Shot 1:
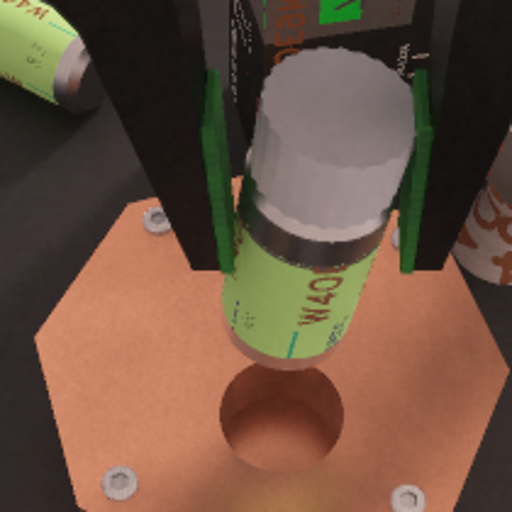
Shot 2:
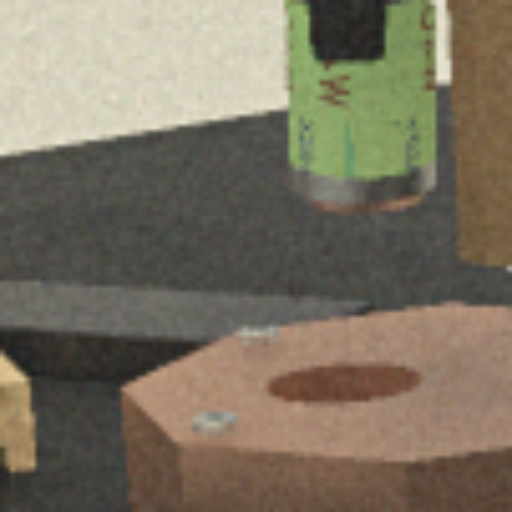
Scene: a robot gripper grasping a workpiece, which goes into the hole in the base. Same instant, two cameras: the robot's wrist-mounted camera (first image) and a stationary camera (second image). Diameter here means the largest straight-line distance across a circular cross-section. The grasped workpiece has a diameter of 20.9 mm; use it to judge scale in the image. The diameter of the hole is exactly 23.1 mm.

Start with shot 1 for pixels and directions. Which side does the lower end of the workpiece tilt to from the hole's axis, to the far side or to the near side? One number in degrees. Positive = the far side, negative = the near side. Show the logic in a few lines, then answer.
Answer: If it were straight, the workpiece would be seen about 29° from end-on
It's seen about 32° from end-on
Its back end leans 32 - 29 = 3° to the far side, so its lower end points to the near side
So: -3
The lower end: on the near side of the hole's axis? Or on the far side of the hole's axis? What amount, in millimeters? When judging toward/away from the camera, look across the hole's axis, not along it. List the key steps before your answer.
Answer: Shot 1: lower end at (282, 319), hole at (281, 413)
Shot 2: lower end at (364, 195), hole at (343, 383)
Let g be the gap along the axis, d the offset away from shot 1's camera, and s the offset to the right in shot 1
s ≈ -1.5 mm
In shot 1 it looks 15.2 mm out along the axis: 0.4 g + 0.92 d + 0.01 s = 15.2
In shot 2 it looks 27.0 mm out along the axis: 0.97 g - 0.03 d - 0.25 s = 27.0
Solving: g = 27.6 mm, d = 4.5 mm
So: far side, 4.5 mm
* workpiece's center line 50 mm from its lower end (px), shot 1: (340, 111)
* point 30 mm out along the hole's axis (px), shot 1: (289, 338)
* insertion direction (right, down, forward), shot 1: [-0.07, 0.51, 0.86]
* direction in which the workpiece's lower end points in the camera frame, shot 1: [-0.17, 0.53, 0.83]
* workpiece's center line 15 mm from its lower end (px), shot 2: (361, 95)
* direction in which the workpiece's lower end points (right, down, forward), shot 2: [0.06, 0.92, 0.38]
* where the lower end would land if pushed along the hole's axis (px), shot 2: (375, 379)
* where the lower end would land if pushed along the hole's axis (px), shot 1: (276, 390)
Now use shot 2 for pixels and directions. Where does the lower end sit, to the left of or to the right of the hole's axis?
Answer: right
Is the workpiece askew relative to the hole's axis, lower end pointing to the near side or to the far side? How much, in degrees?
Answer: far side, 6 degrees
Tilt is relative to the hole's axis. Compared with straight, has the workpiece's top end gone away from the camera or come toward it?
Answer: Toward
